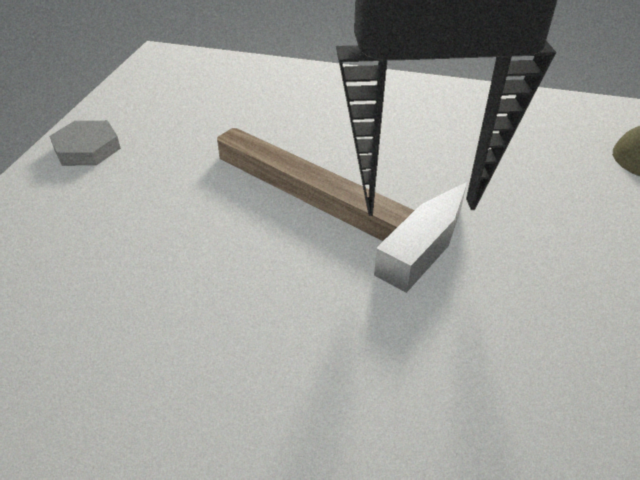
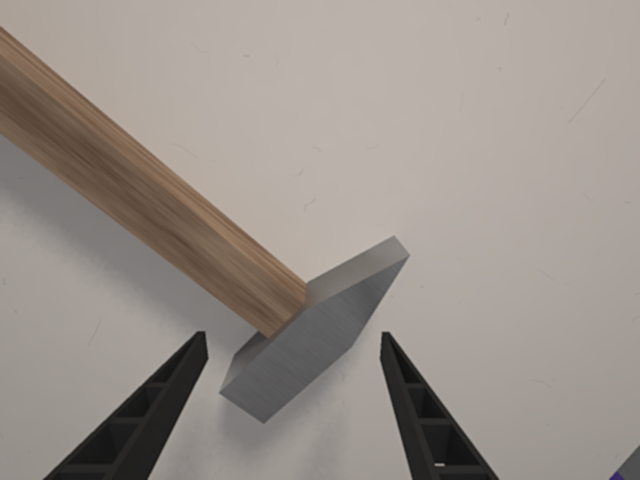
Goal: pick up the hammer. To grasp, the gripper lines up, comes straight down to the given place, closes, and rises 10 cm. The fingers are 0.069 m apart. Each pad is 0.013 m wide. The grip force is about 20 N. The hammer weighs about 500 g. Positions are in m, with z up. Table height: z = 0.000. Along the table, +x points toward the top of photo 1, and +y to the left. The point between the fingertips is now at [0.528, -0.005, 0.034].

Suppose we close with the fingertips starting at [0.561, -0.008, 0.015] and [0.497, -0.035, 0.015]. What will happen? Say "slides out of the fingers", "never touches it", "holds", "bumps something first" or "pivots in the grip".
holds
